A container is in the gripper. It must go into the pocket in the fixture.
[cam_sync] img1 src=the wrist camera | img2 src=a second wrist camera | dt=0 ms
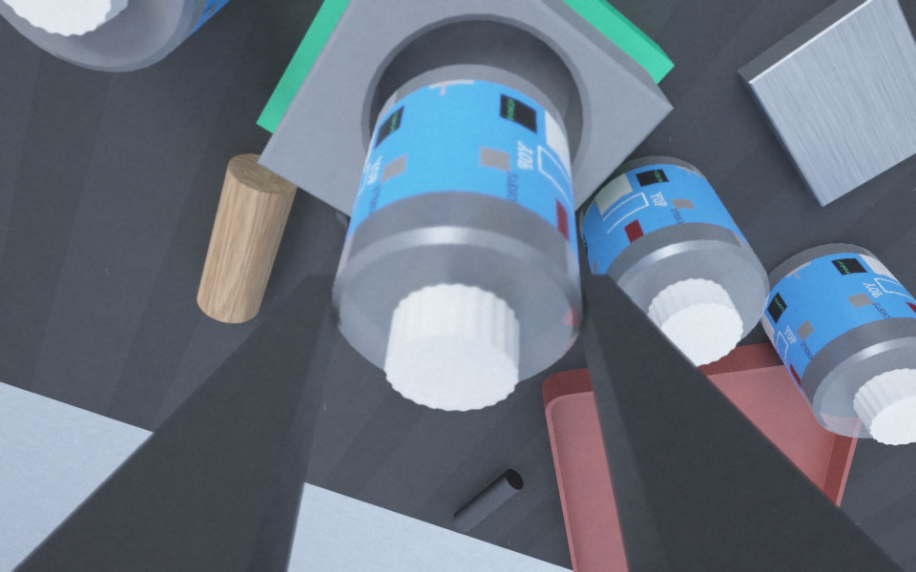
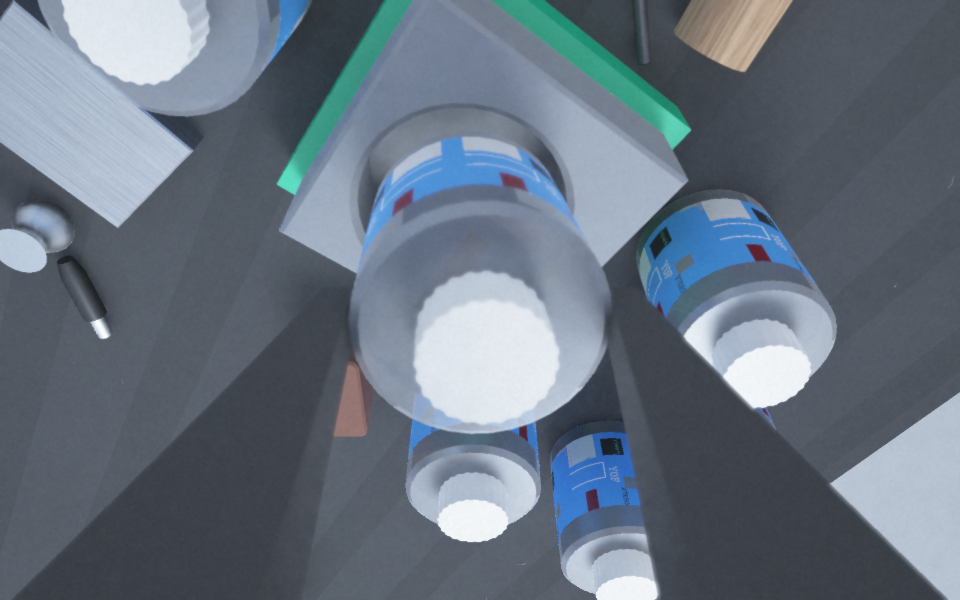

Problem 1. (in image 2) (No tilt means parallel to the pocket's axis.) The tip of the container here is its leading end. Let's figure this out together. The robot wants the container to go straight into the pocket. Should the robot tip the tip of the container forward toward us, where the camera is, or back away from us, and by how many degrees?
Forward toward us, 11 degrees.
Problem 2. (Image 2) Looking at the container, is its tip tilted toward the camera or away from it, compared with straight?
away
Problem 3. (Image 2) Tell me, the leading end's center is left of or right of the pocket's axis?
Right
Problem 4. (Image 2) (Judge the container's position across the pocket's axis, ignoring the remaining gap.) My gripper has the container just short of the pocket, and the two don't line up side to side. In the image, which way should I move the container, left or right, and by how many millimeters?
Left, 1.7 mm
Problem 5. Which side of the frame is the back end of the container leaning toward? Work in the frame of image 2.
Right
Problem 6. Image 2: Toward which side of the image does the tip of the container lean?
Left
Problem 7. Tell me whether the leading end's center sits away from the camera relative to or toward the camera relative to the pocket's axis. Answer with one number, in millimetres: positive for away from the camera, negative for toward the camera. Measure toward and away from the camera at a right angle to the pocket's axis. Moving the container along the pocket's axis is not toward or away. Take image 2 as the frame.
-0.9
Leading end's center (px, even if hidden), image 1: (470, 149)
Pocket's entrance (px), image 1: (476, 134)
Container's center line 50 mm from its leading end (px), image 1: (458, 288)
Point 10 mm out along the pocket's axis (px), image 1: (477, 150)
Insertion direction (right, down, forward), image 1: [0.00, -0.60, 0.80]
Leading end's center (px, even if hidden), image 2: (467, 223)
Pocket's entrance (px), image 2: (462, 212)
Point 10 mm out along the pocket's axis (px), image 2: (461, 230)
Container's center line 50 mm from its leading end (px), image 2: (479, 307)
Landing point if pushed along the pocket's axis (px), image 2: (468, 209)
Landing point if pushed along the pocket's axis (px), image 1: (469, 137)
